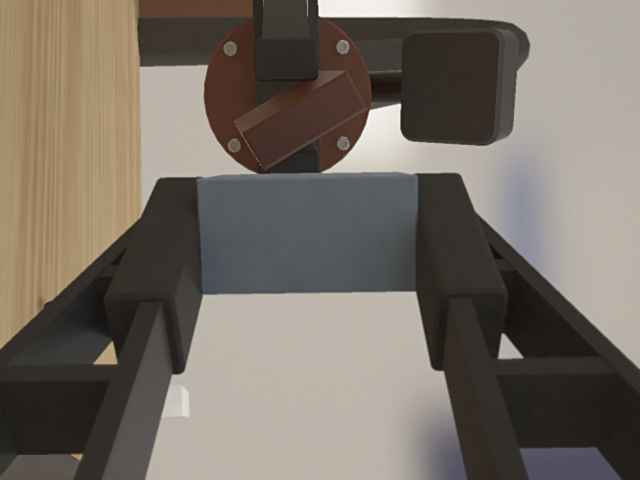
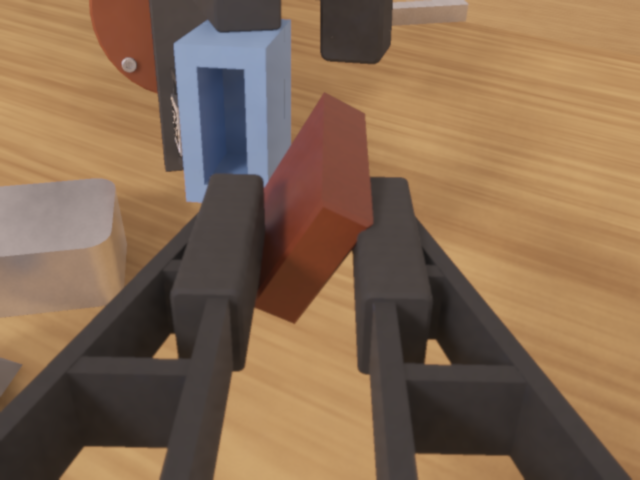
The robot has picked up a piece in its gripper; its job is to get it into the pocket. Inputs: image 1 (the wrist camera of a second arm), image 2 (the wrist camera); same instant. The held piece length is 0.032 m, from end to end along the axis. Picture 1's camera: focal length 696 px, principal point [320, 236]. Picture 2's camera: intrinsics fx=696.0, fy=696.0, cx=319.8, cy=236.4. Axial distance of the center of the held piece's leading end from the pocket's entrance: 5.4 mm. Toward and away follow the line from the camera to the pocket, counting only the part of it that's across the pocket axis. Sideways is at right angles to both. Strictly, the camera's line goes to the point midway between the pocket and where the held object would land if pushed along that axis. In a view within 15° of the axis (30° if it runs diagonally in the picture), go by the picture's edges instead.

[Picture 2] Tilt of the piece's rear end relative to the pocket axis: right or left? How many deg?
right, 11 deg
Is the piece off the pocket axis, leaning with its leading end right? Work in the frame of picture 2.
no
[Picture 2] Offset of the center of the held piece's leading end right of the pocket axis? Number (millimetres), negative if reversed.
15.9
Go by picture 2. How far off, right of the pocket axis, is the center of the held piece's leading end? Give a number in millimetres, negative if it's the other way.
15.9
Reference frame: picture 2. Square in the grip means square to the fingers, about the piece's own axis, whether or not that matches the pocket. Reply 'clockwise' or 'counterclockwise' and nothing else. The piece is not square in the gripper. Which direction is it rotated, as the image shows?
clockwise
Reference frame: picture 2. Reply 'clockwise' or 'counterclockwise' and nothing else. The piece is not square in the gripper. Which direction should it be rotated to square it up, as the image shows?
counterclockwise
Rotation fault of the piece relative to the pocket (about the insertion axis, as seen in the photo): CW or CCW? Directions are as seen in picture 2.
CW
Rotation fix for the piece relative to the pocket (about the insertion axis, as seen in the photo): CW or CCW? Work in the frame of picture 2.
CCW
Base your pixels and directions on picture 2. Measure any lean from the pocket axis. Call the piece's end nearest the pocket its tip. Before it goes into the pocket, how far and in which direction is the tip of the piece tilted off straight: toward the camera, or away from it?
5° toward the camera
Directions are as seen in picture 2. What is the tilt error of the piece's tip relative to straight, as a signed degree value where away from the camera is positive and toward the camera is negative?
-5°
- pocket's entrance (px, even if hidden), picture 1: [311, 219]
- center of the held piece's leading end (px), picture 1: [305, 121]
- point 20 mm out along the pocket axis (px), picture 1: [313, 211]
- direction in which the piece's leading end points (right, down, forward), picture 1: [0.17, 0.23, -0.96]
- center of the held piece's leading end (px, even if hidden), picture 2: [312, 150]
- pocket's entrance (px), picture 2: [223, 129]
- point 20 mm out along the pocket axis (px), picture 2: [191, 170]
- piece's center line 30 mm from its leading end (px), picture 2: [307, 258]
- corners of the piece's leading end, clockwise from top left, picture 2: [325, 94], [360, 112], [300, 200], [268, 185]
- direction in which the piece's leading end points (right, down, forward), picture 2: [0.02, -0.62, 0.78]
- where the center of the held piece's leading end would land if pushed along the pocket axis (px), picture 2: [316, 139]
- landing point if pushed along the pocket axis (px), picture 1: [305, 119]
